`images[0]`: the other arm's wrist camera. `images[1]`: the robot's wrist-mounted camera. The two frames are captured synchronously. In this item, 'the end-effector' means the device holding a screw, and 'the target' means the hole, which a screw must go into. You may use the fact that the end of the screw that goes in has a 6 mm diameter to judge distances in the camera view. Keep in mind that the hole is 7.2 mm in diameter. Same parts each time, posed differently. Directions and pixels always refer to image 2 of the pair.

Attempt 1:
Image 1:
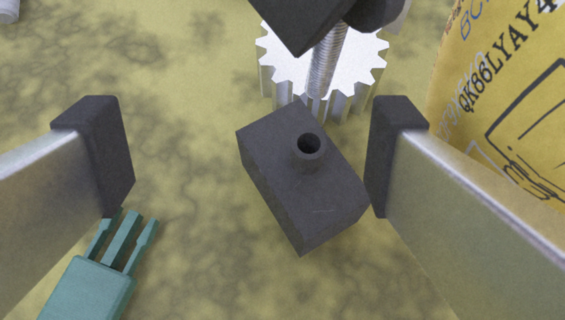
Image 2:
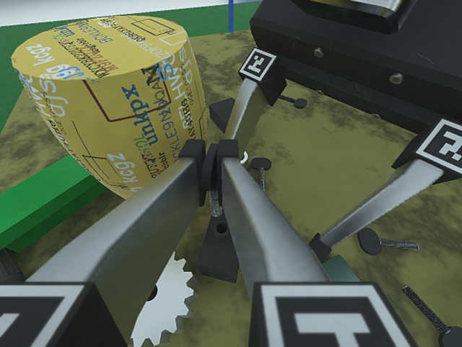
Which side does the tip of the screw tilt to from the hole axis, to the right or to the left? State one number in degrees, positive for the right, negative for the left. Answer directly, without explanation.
-1

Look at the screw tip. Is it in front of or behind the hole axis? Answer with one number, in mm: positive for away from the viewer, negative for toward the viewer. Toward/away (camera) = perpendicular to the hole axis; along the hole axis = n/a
-1

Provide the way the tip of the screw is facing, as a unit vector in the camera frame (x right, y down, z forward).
[-0.01, 0.68, 0.74]

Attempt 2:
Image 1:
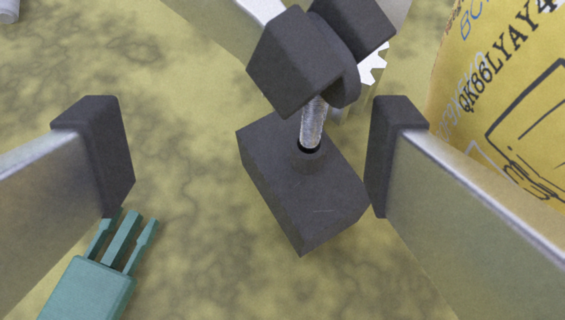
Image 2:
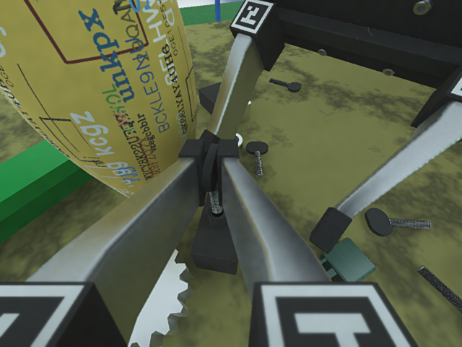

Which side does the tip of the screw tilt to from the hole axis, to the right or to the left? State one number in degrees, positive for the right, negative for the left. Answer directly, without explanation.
0

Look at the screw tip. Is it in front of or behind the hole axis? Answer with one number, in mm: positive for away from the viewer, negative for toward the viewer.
0

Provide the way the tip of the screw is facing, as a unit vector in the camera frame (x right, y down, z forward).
[0.00, 0.62, 0.78]
